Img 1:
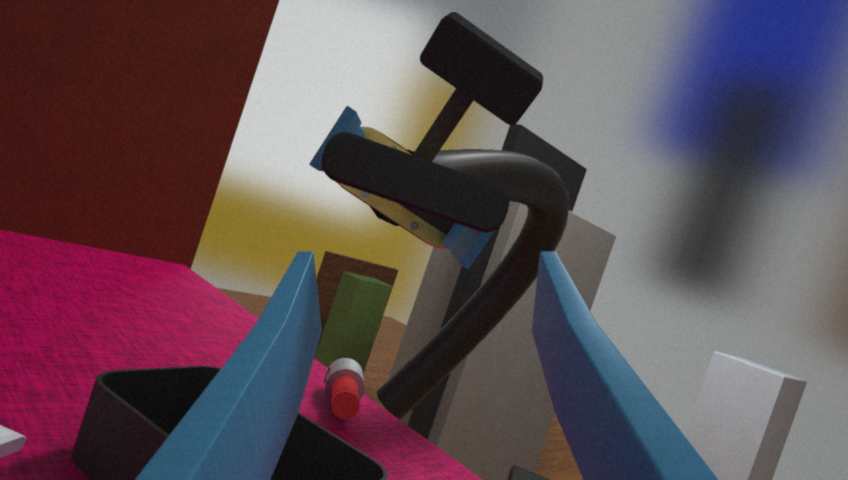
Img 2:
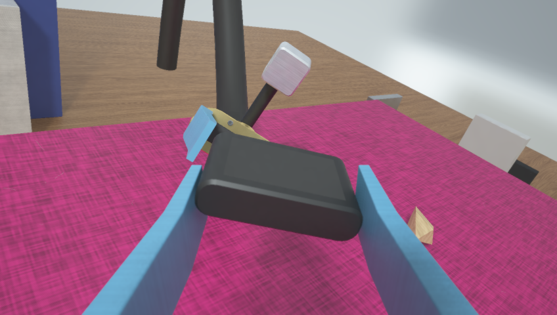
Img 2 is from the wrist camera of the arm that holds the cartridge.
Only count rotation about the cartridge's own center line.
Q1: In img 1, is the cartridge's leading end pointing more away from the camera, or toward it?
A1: Toward
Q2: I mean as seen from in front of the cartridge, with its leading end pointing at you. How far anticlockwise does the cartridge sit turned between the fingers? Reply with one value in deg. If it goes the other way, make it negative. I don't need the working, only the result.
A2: 15
